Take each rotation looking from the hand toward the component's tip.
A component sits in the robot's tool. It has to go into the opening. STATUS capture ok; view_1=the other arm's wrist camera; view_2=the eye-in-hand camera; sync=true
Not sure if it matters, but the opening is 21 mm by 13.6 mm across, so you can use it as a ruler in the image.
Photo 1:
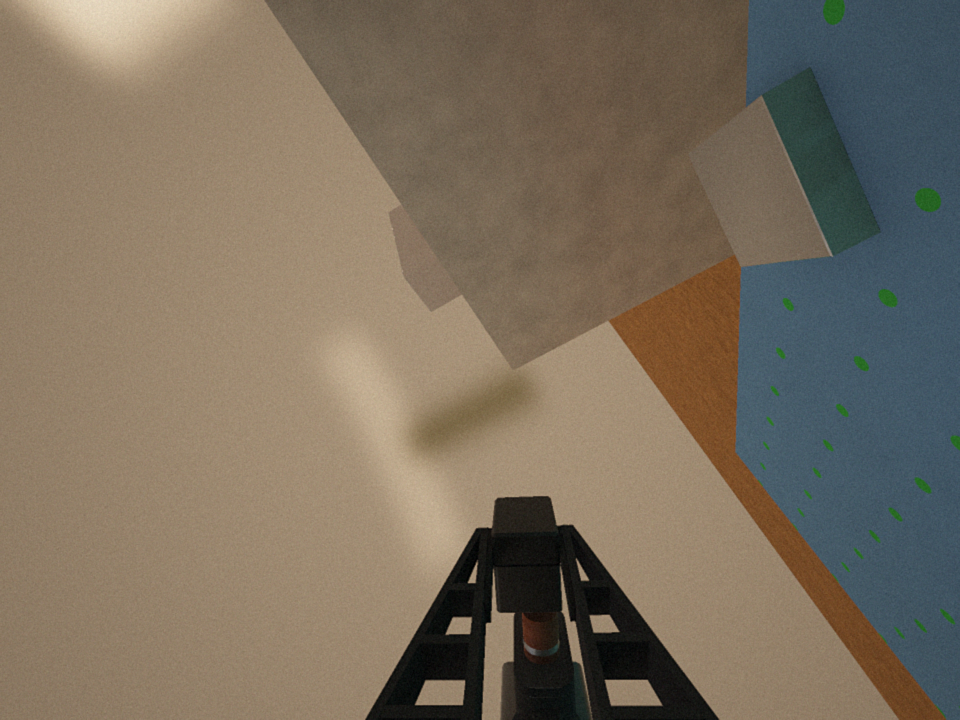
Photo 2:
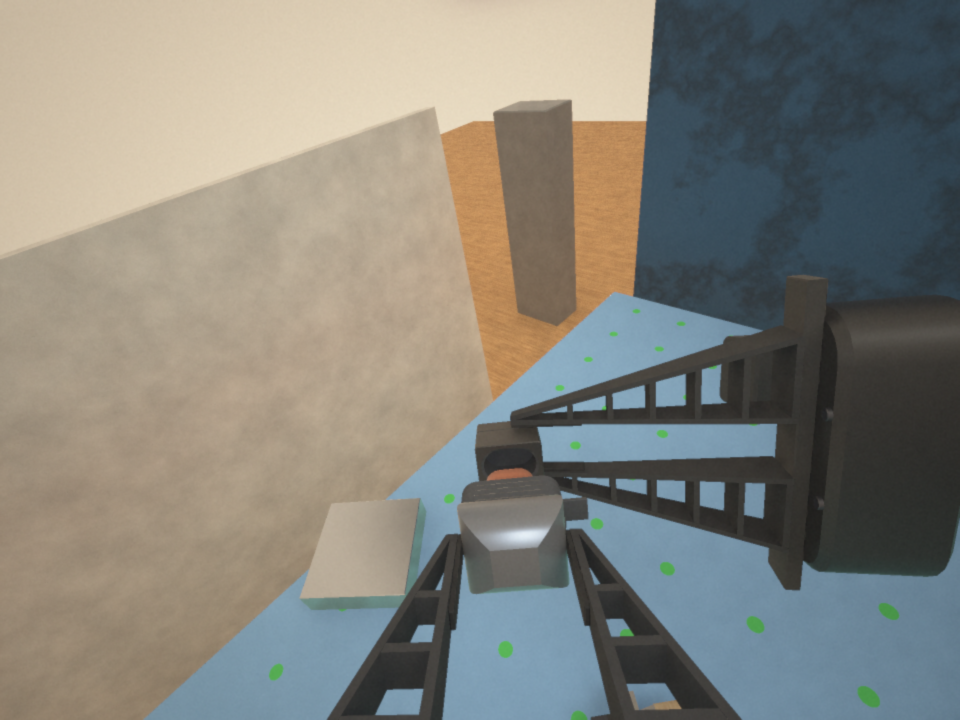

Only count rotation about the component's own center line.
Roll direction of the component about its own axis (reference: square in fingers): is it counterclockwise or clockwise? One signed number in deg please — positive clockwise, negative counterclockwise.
-3
